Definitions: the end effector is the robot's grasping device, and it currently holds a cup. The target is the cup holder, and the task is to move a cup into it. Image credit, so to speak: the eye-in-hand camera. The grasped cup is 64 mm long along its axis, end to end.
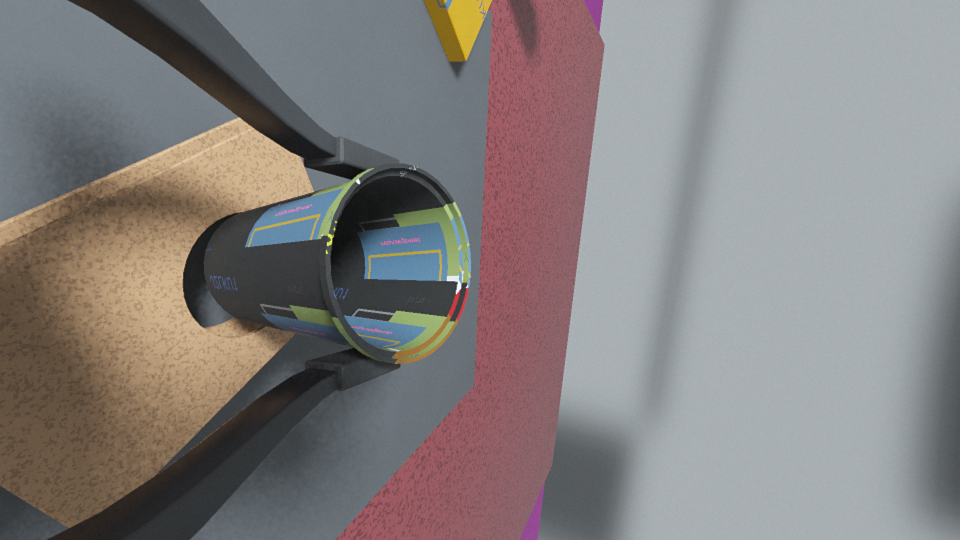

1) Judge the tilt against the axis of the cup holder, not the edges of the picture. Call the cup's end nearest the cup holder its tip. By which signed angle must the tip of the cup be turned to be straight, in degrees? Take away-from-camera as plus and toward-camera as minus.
-15°

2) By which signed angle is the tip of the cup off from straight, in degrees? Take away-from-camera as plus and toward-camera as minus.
+15°

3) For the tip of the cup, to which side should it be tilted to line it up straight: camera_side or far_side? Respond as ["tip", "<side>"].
["tip", "camera_side"]

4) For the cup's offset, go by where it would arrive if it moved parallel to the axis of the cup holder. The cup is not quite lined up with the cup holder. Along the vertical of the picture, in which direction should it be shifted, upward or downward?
Downward

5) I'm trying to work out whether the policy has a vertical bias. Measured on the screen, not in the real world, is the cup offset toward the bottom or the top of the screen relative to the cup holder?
Top

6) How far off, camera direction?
1.7 mm too far from the camera.

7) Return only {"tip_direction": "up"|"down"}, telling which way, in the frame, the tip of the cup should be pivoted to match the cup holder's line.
{"tip_direction": "up"}
